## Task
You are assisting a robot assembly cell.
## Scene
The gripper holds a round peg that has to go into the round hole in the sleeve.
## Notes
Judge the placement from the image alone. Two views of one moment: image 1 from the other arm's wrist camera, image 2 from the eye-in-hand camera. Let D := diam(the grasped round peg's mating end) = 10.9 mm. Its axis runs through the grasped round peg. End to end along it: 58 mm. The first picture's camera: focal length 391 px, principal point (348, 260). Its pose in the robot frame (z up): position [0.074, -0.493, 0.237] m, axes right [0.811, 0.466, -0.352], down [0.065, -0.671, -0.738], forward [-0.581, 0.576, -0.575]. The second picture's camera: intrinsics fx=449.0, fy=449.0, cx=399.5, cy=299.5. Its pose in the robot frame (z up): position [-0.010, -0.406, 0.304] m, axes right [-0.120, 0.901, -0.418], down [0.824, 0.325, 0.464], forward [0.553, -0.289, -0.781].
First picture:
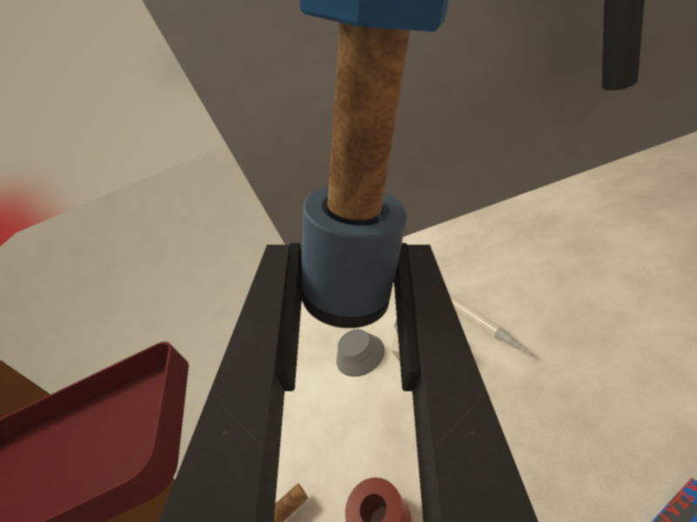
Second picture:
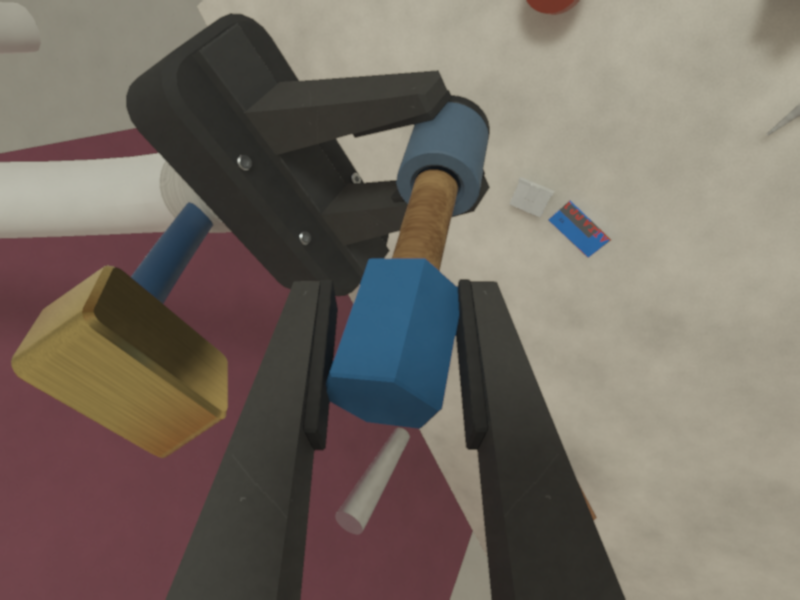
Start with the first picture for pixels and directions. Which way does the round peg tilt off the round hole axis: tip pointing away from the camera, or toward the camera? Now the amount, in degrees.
toward, 0.1°
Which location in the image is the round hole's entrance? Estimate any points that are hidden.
(355, 207)
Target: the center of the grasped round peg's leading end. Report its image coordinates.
(354, 205)
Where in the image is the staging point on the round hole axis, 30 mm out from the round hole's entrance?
(374, 40)
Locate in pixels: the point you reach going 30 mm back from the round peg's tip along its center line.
(373, 36)
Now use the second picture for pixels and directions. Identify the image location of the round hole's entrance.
(437, 187)
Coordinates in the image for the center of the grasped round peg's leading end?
(435, 188)
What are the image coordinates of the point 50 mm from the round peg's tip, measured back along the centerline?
(389, 362)
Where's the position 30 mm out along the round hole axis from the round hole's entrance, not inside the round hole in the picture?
(412, 279)
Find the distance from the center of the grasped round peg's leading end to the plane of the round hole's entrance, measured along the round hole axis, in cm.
0.05 cm
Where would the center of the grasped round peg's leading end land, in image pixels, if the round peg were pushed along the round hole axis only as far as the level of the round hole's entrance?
(436, 186)
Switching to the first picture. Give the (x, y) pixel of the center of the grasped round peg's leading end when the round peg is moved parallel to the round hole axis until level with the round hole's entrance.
(354, 207)
